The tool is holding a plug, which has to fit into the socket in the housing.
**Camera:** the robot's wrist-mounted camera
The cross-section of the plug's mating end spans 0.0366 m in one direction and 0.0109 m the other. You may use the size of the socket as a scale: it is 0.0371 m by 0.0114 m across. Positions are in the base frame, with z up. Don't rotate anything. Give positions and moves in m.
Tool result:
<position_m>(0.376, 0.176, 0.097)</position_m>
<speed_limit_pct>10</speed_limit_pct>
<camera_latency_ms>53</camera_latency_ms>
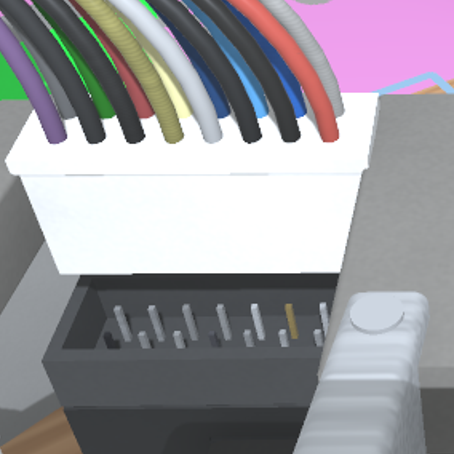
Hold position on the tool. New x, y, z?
(0.376, 0.176, 0.097)
